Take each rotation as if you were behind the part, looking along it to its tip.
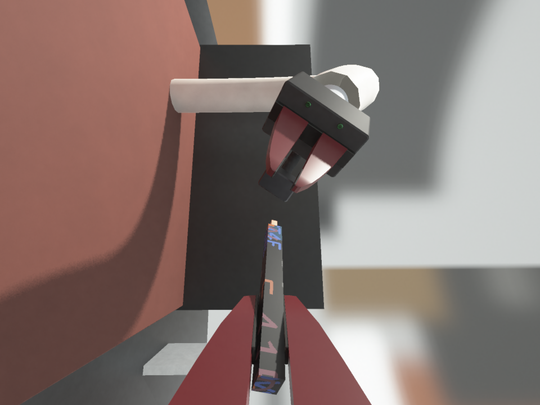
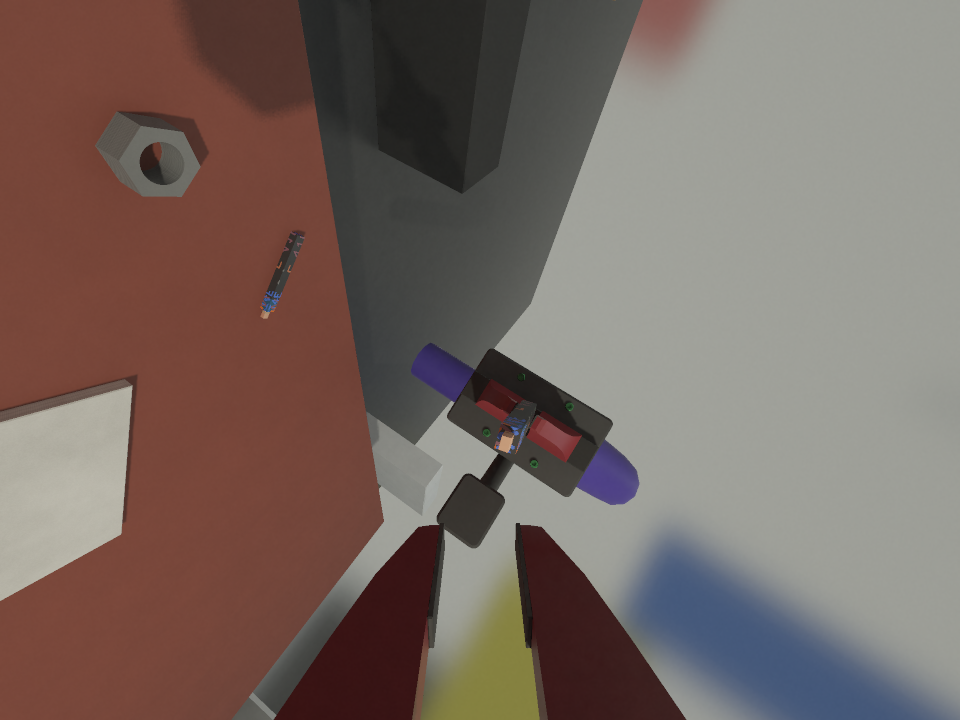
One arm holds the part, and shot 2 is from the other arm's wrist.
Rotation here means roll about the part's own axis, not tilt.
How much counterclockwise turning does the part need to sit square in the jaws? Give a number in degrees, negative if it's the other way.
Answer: 15
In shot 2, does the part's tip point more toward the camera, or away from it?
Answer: toward
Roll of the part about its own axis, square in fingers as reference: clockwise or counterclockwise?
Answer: clockwise
